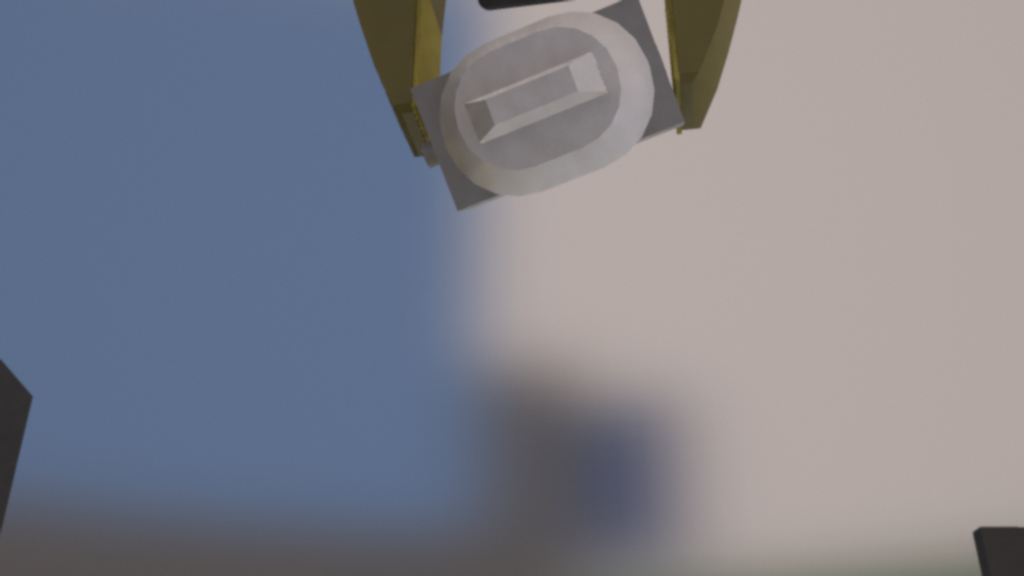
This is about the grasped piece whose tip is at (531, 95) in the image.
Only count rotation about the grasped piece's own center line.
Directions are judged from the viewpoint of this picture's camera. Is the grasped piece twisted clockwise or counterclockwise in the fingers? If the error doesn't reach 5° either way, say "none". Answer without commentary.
counterclockwise
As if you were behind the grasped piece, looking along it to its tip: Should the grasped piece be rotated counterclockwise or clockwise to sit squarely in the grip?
counterclockwise
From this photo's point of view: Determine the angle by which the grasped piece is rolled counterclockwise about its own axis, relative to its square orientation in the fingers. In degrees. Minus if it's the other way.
16
